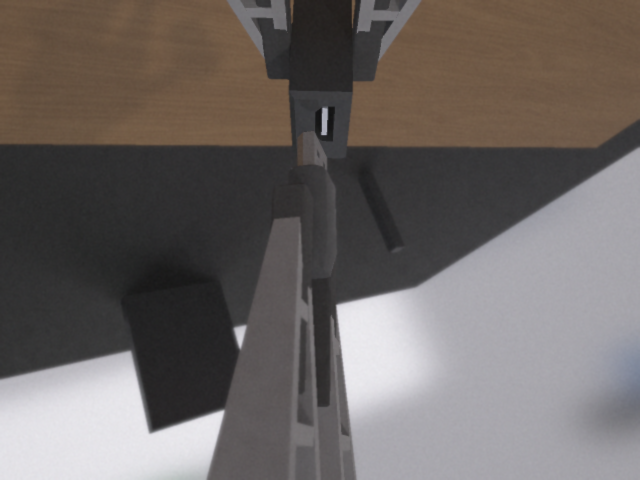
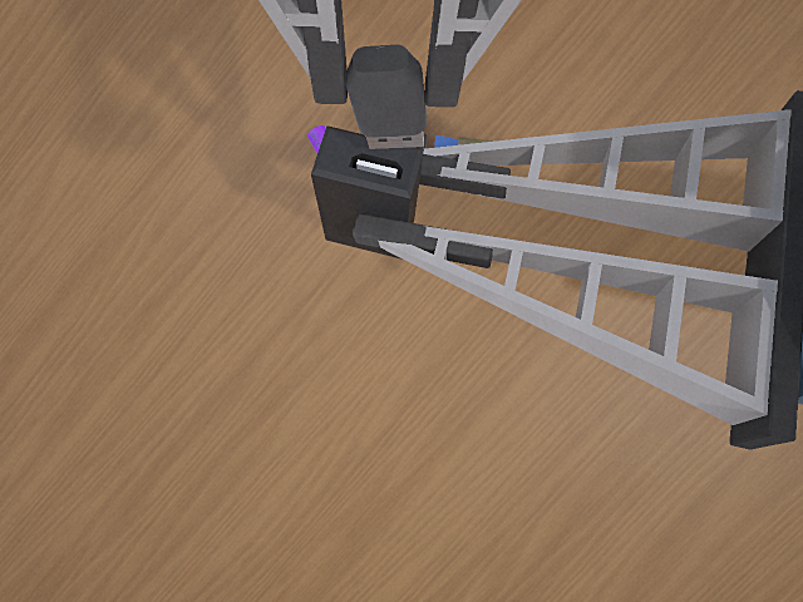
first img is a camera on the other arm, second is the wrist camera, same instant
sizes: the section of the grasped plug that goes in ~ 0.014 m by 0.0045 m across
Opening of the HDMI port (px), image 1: [324, 124]
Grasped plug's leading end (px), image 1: [311, 144]
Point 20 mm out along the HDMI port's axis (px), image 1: [323, 191]
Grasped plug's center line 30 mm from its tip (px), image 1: [313, 263]
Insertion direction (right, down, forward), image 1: [0.02, -0.91, 0.41]
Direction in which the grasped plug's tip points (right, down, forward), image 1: [-0.01, -0.96, 0.29]
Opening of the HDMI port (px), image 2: [377, 165]
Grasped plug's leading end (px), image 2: [396, 140]
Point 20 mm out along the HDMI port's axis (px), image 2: [376, 124]
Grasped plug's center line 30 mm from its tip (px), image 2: [381, 65]
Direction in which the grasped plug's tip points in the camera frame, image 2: [0.10, 0.28, 0.95]
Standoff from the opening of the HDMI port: 10 mm
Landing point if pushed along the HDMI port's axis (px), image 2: [395, 159]
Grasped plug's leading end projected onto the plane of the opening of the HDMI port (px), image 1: [312, 113]

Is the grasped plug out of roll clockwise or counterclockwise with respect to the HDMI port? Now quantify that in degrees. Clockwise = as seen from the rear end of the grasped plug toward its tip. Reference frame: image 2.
Counterclockwise, 14°

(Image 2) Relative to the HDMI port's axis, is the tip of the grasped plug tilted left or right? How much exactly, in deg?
Right, 8°

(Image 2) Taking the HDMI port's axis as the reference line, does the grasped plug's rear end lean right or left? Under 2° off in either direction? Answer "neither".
Left

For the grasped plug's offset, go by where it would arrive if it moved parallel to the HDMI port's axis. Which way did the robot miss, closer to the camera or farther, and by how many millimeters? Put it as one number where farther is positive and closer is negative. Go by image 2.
+2 mm

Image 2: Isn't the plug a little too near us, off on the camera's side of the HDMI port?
No
